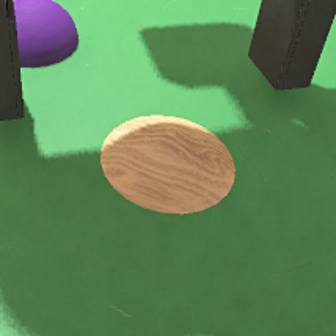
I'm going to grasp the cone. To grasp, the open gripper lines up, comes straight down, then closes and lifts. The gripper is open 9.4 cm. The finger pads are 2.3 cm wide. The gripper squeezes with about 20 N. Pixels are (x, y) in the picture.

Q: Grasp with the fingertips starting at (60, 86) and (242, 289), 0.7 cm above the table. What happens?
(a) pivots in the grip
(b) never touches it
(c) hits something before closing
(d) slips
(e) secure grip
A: d
